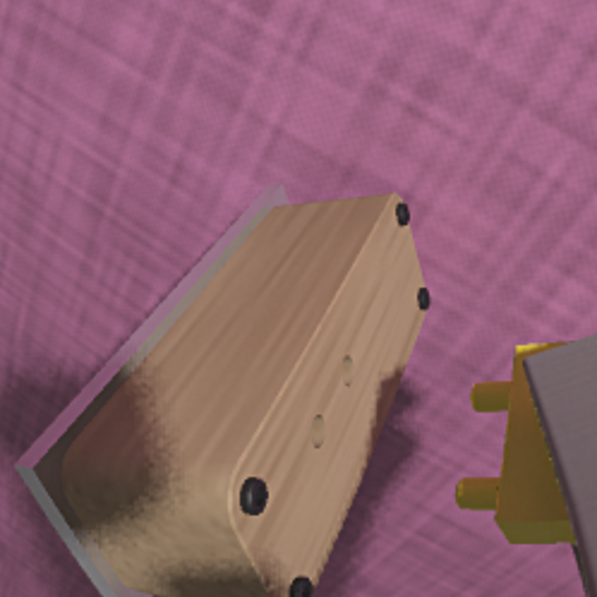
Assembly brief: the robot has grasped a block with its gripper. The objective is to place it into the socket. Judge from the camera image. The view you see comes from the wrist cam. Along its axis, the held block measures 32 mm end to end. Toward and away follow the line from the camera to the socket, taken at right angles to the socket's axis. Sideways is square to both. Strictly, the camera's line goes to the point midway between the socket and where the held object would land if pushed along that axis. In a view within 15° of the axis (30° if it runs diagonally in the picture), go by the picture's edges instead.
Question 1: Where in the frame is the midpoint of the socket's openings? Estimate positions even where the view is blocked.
(333, 399)
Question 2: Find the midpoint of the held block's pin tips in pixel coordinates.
(466, 444)
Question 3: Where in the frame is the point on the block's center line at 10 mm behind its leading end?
(532, 442)
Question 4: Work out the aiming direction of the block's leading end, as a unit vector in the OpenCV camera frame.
[-0.88, 0.16, 0.45]
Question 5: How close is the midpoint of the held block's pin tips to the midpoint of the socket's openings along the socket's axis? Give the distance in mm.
25.7 mm
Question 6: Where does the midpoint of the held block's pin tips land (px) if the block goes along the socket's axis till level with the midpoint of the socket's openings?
(310, 442)
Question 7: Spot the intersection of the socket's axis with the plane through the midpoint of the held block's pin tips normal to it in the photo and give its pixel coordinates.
(479, 397)
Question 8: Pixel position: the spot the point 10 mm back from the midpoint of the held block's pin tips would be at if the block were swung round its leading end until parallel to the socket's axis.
(532, 442)
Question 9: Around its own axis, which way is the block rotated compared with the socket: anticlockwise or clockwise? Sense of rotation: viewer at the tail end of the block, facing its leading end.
Anticlockwise
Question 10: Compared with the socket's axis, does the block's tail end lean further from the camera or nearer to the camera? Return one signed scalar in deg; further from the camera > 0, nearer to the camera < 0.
-2.7
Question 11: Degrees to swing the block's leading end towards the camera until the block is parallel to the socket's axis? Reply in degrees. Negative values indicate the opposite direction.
2.7
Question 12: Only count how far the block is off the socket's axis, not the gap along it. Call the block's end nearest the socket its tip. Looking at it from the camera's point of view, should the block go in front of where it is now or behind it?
behind
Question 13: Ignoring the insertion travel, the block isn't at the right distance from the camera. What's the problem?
It's too close to the camera.
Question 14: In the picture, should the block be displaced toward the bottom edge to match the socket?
No
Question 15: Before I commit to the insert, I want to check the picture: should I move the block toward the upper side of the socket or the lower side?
Move it toward the upper side in the picture.
